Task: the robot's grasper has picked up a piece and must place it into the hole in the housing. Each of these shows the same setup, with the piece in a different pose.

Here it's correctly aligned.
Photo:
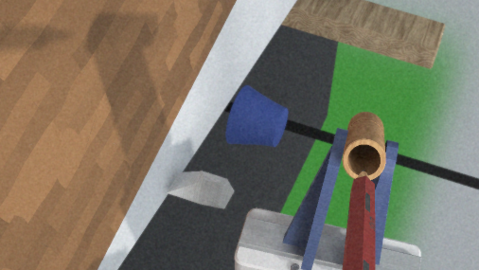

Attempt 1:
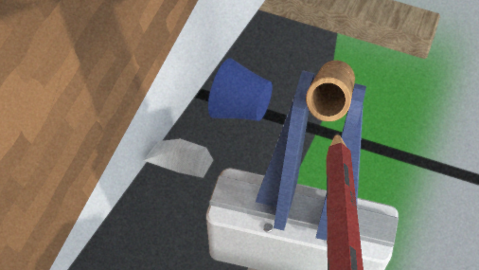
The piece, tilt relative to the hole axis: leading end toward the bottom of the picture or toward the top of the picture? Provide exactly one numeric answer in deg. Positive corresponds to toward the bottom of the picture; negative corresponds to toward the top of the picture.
-6.8
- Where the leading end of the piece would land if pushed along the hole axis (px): (338, 126)

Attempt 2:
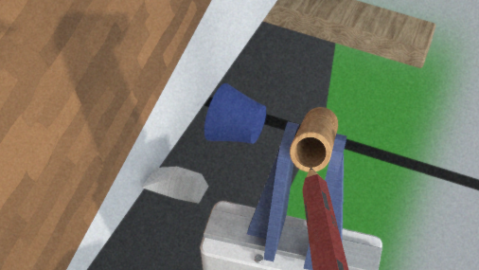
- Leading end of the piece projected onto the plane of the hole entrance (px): (317, 148)

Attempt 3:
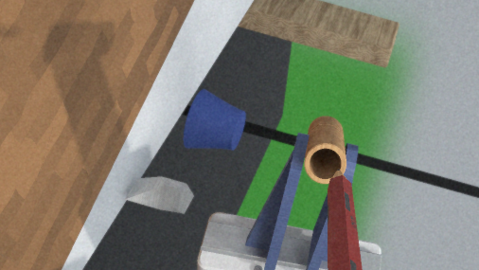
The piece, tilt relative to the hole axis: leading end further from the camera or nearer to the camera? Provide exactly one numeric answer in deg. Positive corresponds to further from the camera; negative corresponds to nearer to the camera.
0.0
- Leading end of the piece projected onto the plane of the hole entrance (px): (337, 153)

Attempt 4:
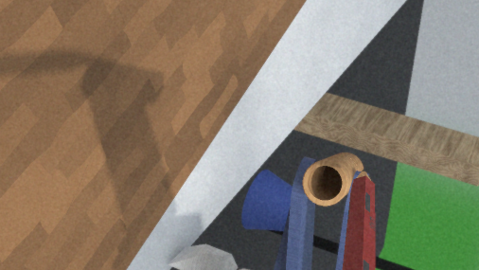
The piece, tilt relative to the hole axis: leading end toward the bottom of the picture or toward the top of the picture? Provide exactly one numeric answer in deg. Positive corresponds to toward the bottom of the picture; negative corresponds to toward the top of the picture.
-11.5
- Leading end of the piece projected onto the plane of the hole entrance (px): (363, 170)

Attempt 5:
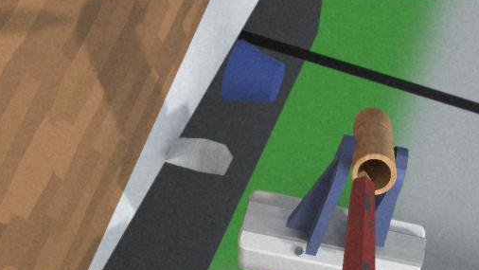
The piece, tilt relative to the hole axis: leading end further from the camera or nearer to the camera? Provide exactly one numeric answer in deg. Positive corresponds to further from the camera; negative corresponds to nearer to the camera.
7.5
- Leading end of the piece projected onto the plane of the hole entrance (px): (363, 166)
